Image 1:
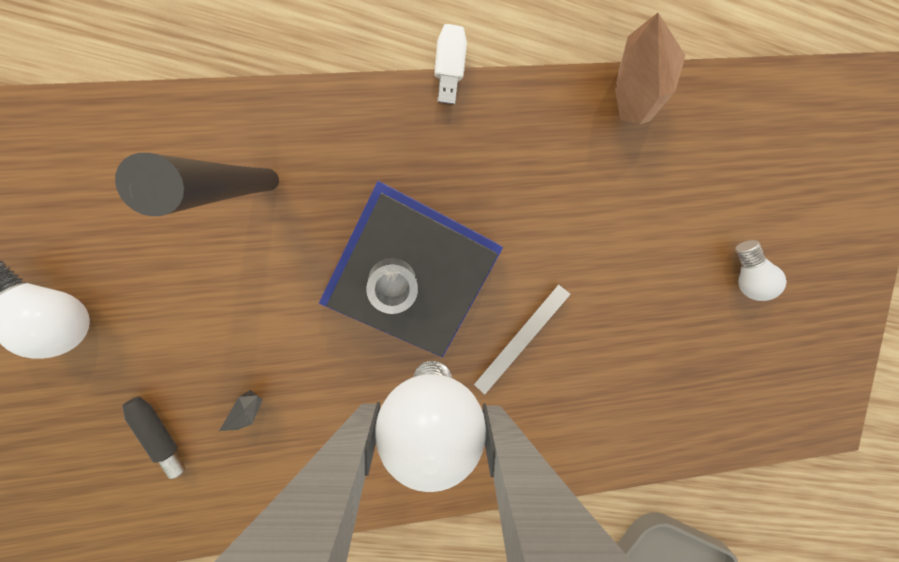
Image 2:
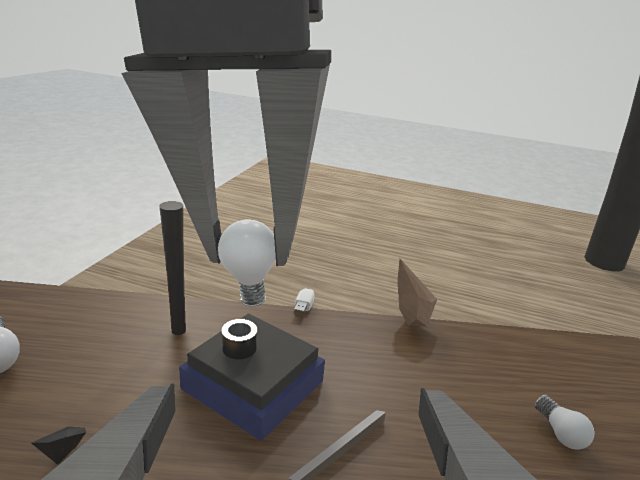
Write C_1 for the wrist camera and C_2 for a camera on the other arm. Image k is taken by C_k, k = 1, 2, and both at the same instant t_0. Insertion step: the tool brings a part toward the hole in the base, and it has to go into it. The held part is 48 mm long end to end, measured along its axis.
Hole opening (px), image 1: [392, 289]
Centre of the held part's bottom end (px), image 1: [432, 377]
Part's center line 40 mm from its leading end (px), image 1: [430, 447]
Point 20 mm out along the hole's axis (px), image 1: [392, 303]
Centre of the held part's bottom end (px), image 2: [253, 300]
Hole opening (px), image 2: [239, 329]
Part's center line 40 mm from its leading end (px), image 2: [246, 235]
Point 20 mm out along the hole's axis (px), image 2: [239, 303]
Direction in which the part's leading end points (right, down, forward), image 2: [0.03, 0.90, 0.43]
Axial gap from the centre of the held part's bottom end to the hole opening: 39.2 mm
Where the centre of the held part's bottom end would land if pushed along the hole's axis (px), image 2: [252, 355]
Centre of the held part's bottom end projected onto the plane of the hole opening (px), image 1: [424, 337]
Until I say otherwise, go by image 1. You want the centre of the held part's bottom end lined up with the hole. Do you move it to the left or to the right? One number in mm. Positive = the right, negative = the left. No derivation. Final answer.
-11.2
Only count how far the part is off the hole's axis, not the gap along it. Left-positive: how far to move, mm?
11.2 mm
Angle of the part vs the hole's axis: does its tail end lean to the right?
No
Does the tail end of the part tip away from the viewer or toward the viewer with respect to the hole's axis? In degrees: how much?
Toward, 0.9°
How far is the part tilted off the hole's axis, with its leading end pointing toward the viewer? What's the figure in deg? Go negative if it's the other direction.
-0.9
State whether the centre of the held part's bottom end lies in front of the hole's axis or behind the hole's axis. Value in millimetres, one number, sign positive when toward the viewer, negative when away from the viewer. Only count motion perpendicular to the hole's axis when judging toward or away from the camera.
-24.0
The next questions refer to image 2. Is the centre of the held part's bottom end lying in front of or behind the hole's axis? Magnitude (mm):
In front, 25.3 mm
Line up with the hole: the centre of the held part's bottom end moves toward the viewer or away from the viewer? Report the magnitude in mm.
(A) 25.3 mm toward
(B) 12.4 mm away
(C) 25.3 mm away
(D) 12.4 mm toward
C
